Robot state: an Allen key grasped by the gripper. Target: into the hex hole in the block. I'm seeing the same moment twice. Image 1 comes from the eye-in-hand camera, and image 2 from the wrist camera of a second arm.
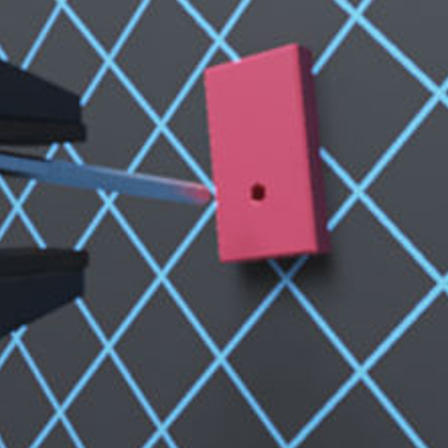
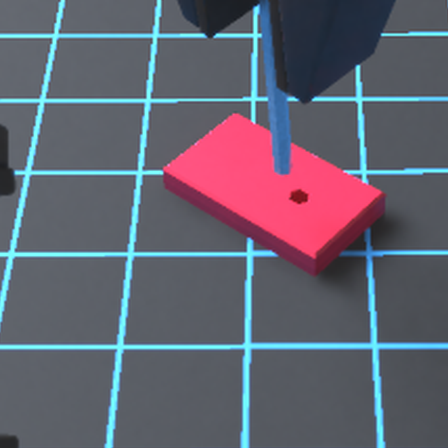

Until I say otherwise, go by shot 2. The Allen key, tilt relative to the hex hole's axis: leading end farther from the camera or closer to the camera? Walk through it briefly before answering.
Leading end at [283, 170]
10 mm back along its center line: [279, 120]
If it were straight, that would be at [283, 121]
The difference has a component of 1.7 px farther from the camera
At about 4.29 px/mm, that's 1.7 / 4.29 = 0.4 mm
Its rear end leans asin(0.4 / 10) = 2° that way, so its leading end points closer to the camera
=> closer
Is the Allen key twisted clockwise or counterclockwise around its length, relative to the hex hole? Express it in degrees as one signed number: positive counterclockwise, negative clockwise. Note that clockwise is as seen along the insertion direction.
-7
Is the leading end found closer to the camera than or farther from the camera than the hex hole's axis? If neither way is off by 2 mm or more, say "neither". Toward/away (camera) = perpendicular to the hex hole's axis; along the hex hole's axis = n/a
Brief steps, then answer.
Shot 2: leading end at [283, 170], hex hole at [299, 196]
Shot 1: leading end at [203, 194], hex hole at [257, 193]
Let g be the gap along the axis, d the offset away from shot 2's camera, and s the offset to the right in shot 2
s ≈ -2.7 mm
In shot 2 it looks 4.0 mm out along the axis: 0.72 g + 0.69 d + 0.01 s = 4.0
In shot 1 it looks 8.4 mm out along the axis: 0.6 g - 0.52 d - 0.61 s = 8.4
Solving: g = 8.6 mm, d = -3.1 mm
=> closer
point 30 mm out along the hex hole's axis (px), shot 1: [122, 185]
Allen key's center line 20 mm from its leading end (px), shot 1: [108, 179]
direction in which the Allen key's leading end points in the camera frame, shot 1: [0.59, 0.10, 0.80]
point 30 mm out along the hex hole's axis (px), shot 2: [300, 48]
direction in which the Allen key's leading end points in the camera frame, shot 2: [0.06, 0.68, 0.73]
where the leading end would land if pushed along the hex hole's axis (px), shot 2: [283, 209]
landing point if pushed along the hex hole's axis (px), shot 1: [237, 196]
